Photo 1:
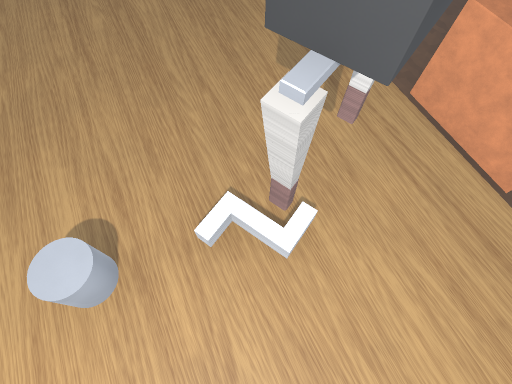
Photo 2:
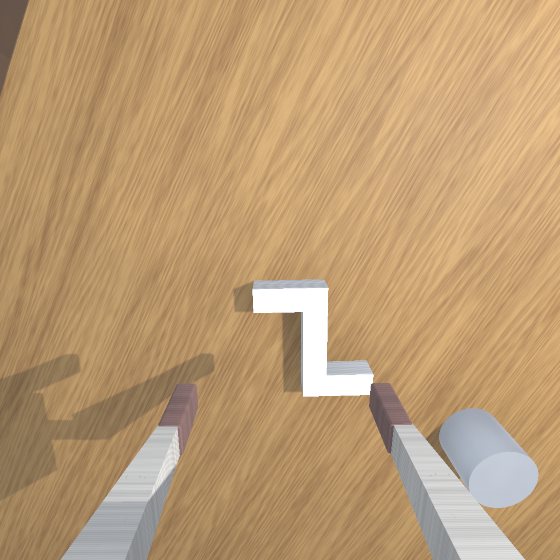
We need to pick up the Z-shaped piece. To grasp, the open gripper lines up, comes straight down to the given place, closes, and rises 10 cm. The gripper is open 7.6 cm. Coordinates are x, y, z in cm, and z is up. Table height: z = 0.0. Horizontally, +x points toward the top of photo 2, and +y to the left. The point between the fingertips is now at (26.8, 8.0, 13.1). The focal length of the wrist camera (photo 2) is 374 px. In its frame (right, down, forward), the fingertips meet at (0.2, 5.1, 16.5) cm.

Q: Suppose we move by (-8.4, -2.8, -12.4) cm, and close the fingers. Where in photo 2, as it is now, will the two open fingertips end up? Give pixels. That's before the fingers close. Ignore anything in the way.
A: (267, 398) and (359, 397)

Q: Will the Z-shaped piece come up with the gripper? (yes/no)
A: no

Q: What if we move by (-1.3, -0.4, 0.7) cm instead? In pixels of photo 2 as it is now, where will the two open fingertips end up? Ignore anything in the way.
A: (205, 431) and (380, 430)

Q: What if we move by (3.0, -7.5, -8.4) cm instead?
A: (338, 276) and (457, 276)

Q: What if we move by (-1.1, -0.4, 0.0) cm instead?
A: (208, 417) and (376, 416)

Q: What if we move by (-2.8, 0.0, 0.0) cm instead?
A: (201, 448) and (365, 447)

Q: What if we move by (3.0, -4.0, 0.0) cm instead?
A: (288, 333) and (468, 333)

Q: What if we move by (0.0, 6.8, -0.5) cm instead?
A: (46, 391) and (216, 390)

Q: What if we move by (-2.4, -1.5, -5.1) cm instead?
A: (242, 381) and (370, 380)
